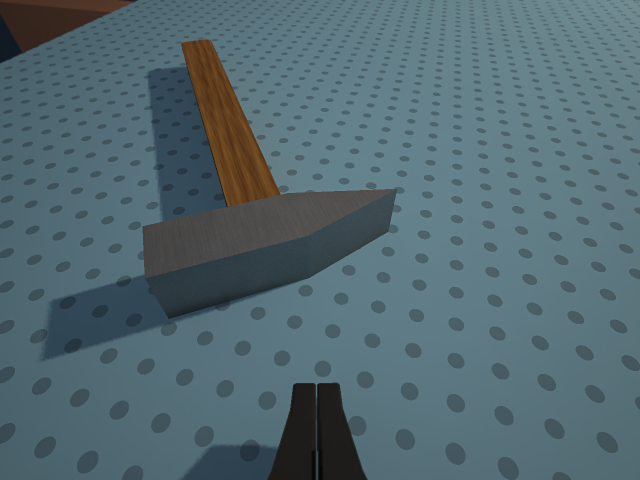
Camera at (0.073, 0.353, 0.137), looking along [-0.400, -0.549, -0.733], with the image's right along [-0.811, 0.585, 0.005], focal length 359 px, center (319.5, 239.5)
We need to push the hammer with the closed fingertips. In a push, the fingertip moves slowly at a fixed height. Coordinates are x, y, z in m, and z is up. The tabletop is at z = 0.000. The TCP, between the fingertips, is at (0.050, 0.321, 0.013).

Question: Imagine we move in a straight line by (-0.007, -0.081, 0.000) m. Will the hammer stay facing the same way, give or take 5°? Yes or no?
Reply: No
